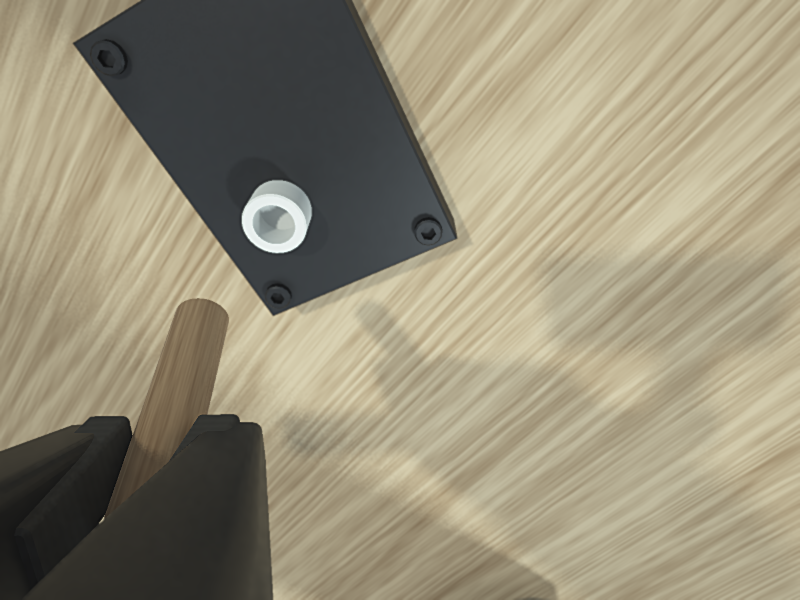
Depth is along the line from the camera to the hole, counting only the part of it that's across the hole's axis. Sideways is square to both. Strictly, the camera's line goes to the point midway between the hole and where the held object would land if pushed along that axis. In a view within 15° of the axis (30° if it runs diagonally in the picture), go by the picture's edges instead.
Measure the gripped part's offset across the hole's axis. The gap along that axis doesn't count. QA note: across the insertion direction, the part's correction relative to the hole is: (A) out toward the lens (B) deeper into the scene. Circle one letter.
A

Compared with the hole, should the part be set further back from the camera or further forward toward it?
Further forward

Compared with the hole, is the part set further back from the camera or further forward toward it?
Further back

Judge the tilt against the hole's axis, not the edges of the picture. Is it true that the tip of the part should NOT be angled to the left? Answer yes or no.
yes

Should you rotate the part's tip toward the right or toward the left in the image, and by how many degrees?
Toward the right, 8°

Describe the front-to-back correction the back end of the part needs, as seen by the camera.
Leaning toward the camera

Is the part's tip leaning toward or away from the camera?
It's leaning toward the camera.

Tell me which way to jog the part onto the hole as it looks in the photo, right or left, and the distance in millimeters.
Right, 4 millimeters

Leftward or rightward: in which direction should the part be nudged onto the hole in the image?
Rightward
